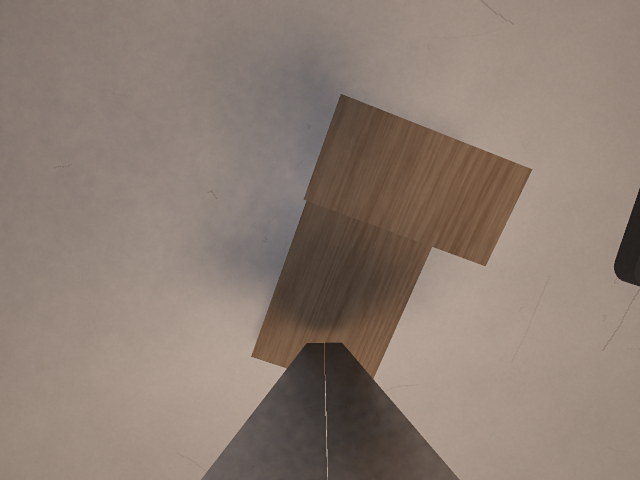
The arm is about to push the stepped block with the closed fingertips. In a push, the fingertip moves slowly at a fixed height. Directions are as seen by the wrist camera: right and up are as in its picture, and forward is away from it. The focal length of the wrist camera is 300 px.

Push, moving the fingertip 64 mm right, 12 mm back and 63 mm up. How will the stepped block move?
It slides, and turns counterclockwise by about 35° (seen from above).

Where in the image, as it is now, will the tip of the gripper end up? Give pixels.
(505, 188)
